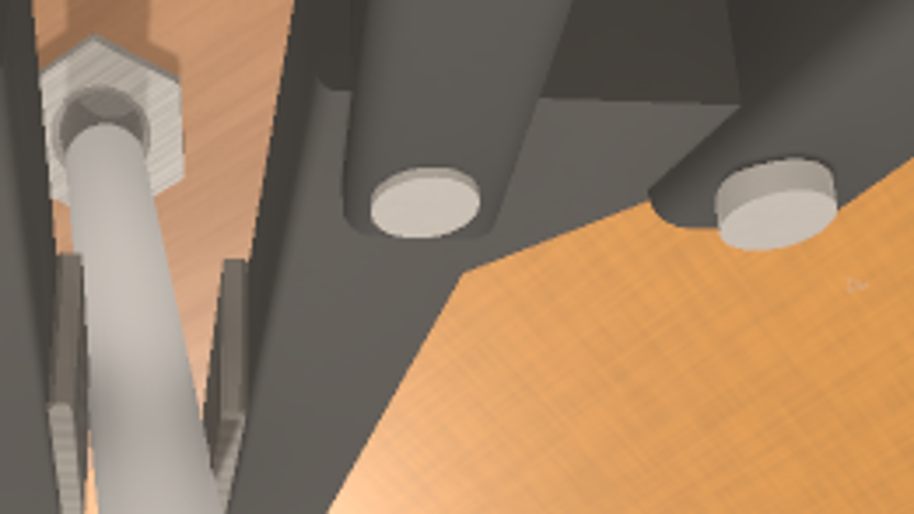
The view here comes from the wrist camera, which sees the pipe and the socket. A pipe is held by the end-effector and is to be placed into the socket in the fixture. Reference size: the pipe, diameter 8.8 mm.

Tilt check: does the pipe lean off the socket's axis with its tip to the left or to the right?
Left

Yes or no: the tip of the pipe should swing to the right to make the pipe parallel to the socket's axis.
Yes

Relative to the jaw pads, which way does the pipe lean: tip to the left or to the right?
Left

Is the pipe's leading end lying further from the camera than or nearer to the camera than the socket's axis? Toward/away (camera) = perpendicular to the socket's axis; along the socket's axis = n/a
Further

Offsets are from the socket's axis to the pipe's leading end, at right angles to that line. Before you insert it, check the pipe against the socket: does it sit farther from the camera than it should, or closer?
Farther
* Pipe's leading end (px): [105, 163]
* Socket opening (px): [100, 136]
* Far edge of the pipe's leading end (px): [99, 200]
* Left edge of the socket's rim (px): [59, 128]
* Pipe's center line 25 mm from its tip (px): [121, 265]
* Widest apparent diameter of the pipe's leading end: 79 px
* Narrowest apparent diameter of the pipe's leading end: 76 px
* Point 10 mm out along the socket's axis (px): [94, 171]
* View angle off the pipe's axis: 22°
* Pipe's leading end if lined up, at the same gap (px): [99, 143]
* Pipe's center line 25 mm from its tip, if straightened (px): [89, 263]
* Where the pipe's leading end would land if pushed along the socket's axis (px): [106, 155]
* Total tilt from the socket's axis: 7°
